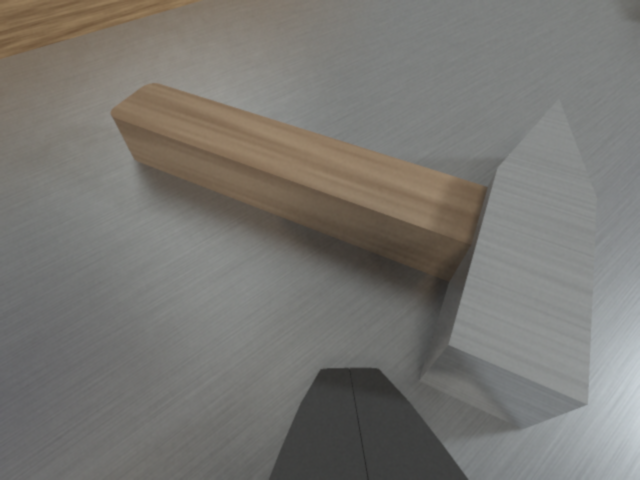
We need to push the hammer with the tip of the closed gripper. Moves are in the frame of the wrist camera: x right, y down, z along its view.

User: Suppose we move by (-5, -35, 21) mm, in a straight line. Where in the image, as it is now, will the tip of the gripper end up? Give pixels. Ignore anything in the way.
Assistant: (329, 252)

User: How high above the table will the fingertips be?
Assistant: 10 mm

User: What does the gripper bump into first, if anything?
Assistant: Nothing

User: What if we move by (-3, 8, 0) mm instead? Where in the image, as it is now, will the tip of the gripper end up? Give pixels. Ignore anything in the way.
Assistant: (336, 405)

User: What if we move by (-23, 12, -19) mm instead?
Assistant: (257, 459)
